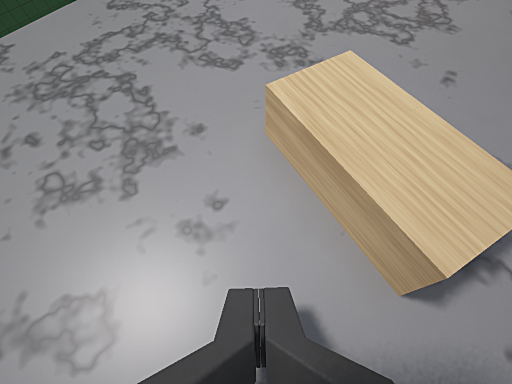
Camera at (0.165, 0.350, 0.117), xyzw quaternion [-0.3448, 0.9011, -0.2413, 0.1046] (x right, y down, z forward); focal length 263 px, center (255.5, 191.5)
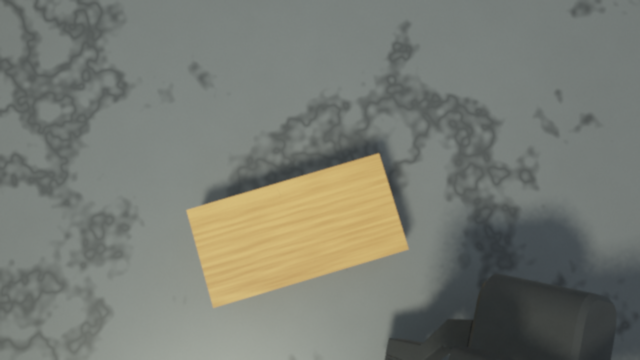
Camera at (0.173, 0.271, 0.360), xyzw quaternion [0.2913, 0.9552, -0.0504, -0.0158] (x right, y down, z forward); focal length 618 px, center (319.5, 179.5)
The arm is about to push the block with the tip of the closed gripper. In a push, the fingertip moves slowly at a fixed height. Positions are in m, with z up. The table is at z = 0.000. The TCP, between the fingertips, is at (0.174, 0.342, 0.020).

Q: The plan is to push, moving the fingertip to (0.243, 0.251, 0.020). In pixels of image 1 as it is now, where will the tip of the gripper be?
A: (276, 86)

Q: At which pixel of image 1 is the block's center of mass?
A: (371, 157)

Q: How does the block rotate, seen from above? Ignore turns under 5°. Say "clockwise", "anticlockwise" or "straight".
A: clockwise

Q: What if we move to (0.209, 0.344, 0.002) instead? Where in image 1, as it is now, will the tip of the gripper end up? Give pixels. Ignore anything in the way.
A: (199, 258)

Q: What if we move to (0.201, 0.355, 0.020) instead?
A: (178, 281)

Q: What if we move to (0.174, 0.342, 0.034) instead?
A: (258, 302)
